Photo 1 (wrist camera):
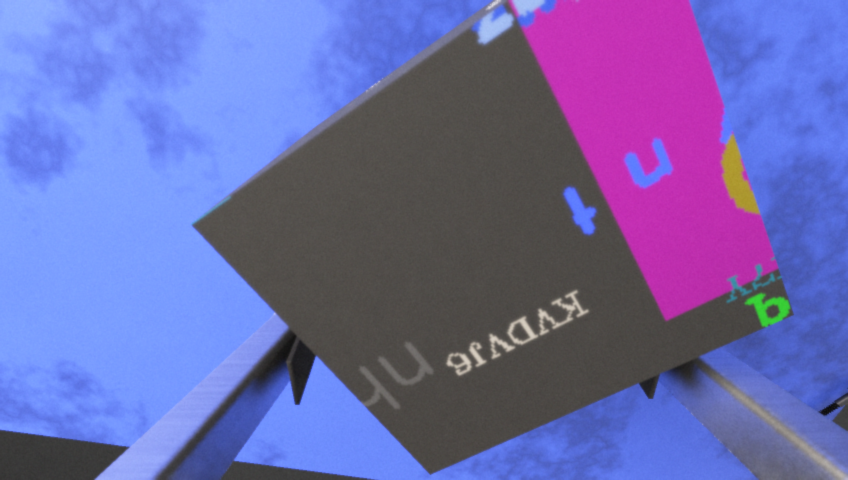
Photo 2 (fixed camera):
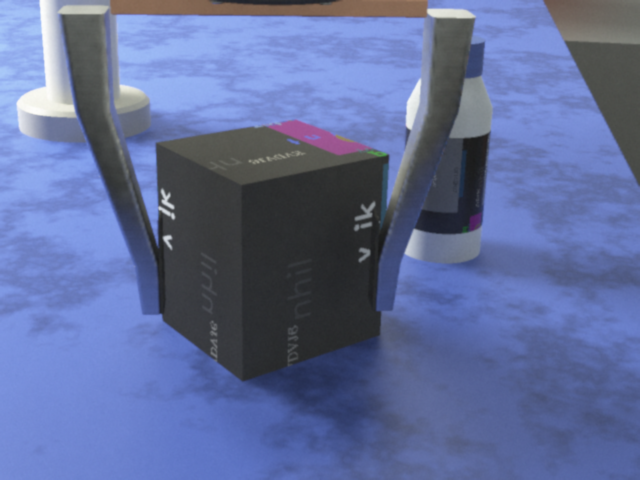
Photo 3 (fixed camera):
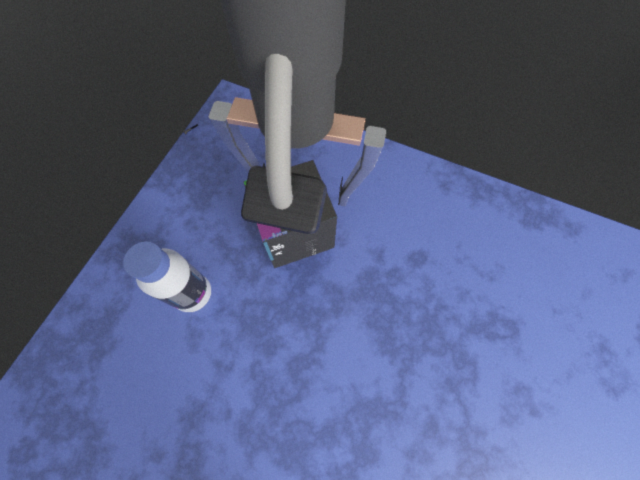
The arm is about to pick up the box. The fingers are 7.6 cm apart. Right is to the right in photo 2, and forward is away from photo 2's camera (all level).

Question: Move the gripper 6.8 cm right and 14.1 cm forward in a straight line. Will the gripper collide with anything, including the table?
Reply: Yes.
